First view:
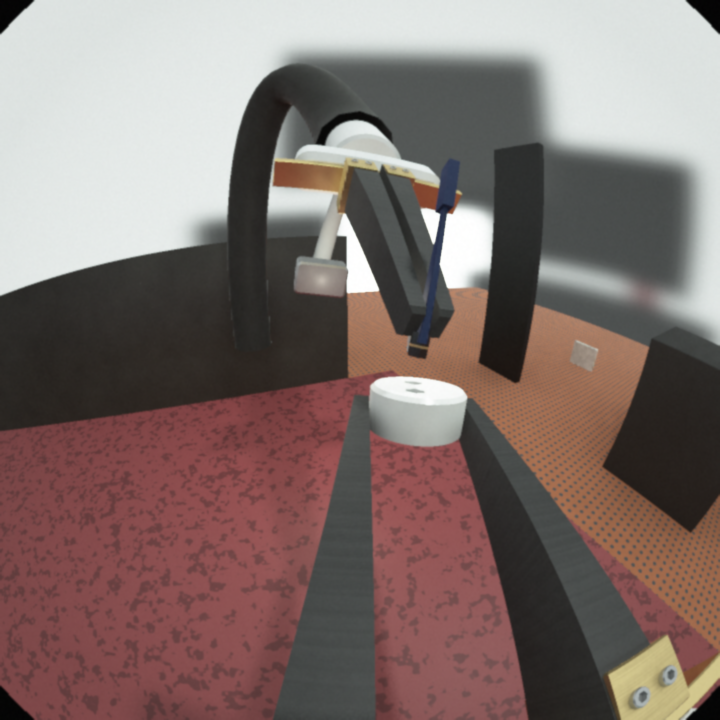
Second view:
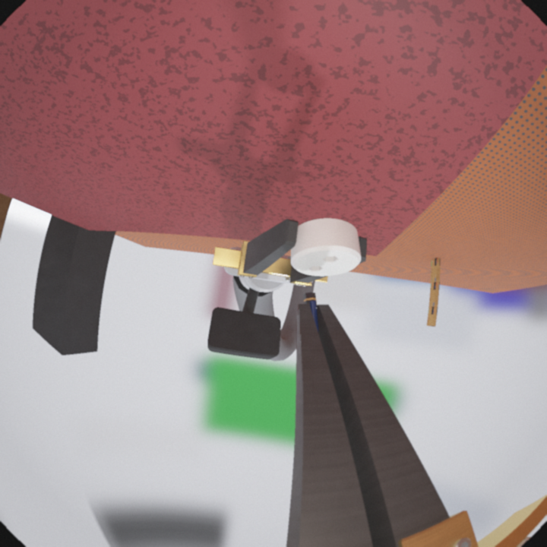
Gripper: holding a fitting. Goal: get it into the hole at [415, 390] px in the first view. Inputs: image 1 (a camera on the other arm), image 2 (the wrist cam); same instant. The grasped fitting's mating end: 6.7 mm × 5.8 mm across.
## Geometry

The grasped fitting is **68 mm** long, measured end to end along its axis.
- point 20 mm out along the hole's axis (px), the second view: [316, 305]
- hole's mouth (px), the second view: [315, 268]
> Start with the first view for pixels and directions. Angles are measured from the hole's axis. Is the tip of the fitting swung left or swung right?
It's swung left.
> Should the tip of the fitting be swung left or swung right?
It should be swung right.
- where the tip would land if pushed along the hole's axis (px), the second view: [308, 271]
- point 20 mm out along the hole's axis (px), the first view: [421, 333]
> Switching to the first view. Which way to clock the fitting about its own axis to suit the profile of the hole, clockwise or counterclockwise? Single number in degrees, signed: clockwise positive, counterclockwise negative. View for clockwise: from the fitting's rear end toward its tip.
9
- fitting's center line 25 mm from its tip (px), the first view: [431, 281]
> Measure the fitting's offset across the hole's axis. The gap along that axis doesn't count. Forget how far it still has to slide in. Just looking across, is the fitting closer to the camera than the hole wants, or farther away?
closer
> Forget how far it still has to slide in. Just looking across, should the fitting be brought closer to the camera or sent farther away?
farther away
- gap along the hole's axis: 12 mm
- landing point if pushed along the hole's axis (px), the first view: [412, 394]
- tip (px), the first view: [416, 356]
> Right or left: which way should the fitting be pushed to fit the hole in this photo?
It should be pushed to the right.
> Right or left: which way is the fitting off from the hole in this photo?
It's off to the left.
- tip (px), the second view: [309, 293]
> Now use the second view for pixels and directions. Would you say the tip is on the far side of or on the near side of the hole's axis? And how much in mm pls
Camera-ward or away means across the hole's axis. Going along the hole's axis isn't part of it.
4 mm to the far side
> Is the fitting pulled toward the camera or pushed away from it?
pushed
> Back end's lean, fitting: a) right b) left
a
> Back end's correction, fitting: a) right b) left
b
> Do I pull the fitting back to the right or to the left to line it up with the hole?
right
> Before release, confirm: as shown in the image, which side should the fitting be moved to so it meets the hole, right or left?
Right
